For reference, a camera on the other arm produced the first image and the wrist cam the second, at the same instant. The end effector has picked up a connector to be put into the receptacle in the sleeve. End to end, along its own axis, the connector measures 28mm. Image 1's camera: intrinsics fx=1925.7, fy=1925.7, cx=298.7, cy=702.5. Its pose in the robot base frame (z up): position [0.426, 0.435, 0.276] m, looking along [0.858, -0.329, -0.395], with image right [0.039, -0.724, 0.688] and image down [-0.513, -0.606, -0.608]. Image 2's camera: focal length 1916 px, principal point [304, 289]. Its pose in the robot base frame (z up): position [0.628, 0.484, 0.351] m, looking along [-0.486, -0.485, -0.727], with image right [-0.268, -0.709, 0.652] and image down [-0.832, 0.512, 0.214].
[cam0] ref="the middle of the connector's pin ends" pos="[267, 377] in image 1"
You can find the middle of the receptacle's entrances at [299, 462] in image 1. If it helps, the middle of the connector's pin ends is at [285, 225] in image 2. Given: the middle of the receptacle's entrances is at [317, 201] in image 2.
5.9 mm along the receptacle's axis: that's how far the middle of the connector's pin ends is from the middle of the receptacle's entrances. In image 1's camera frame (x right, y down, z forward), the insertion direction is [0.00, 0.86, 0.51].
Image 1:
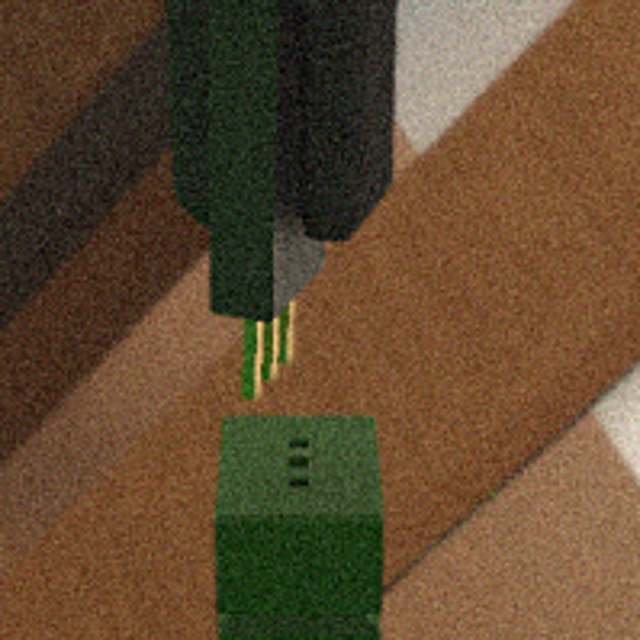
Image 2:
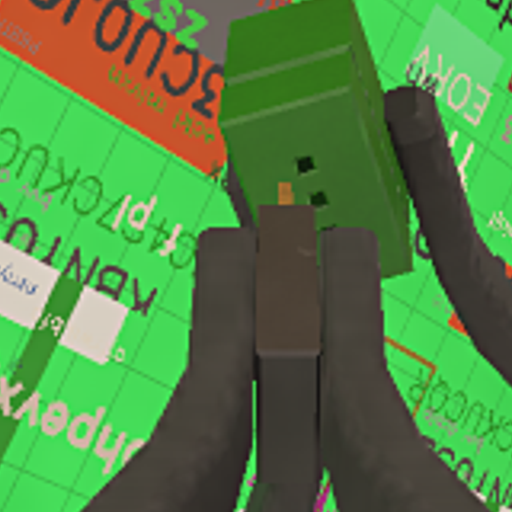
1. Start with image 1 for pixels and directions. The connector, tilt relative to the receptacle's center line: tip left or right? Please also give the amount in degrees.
Left, 1°
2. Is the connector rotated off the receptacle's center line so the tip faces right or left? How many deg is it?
Left, 1°
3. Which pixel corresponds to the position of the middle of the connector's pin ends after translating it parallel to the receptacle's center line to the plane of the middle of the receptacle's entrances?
[268, 453]
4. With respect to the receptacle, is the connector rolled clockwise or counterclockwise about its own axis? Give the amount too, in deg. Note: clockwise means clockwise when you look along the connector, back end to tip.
Clockwise, 18°
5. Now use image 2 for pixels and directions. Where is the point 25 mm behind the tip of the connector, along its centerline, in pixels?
[287, 399]
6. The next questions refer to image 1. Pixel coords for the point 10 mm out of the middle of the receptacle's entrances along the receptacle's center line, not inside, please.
[299, 330]
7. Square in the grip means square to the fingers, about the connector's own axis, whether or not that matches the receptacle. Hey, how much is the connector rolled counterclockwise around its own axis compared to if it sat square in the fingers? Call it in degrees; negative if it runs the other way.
0
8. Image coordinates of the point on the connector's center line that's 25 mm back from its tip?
[273, 17]
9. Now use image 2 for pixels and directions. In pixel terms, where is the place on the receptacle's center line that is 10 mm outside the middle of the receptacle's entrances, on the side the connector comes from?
[316, 258]
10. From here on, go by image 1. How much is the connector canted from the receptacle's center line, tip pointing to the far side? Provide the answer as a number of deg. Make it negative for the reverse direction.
+2
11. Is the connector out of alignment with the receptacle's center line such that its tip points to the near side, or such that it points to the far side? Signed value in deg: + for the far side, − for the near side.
+2
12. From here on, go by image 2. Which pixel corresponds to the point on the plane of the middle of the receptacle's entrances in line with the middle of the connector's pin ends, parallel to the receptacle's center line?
[286, 192]
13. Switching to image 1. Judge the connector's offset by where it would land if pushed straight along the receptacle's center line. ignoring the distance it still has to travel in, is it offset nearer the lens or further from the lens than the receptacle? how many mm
further from the lens, 2 mm
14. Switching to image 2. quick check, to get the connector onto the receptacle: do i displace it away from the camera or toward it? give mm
away from the camera, 1 mm
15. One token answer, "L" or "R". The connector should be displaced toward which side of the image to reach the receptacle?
R
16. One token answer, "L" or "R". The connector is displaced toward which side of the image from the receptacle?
L
